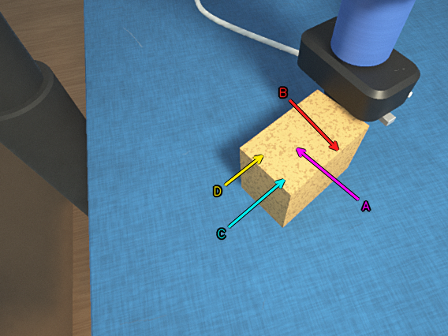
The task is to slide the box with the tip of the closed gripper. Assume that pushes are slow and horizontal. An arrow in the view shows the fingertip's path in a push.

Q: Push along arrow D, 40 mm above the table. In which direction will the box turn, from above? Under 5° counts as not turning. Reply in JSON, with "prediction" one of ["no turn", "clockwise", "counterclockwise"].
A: {"prediction": "clockwise"}
